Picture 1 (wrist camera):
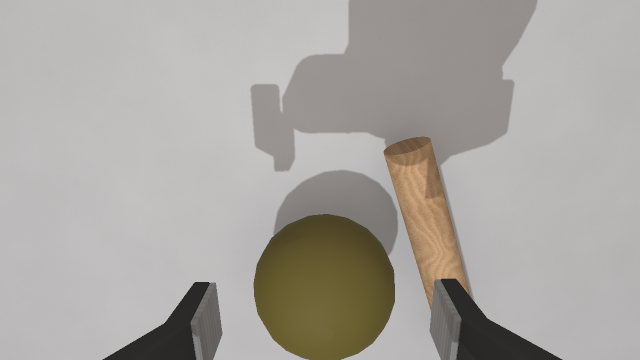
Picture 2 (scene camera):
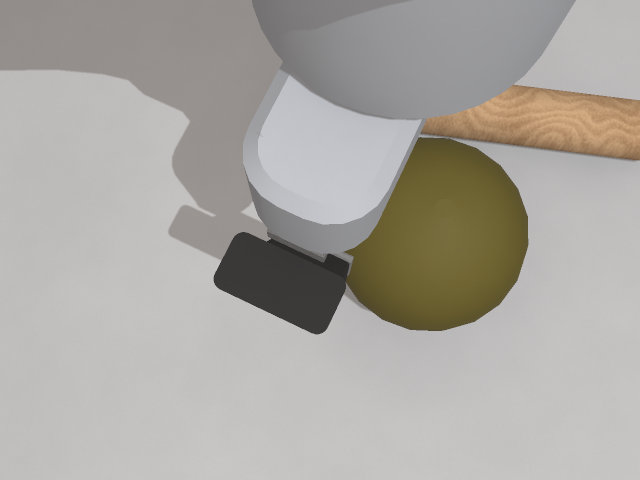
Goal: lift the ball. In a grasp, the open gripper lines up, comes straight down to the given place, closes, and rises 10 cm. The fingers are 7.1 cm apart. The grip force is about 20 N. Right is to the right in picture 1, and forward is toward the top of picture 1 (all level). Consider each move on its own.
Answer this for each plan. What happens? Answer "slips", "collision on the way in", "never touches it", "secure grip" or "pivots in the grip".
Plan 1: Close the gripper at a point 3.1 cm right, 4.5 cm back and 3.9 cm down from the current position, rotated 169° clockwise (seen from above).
collision on the way in
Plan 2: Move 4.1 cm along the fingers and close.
slips
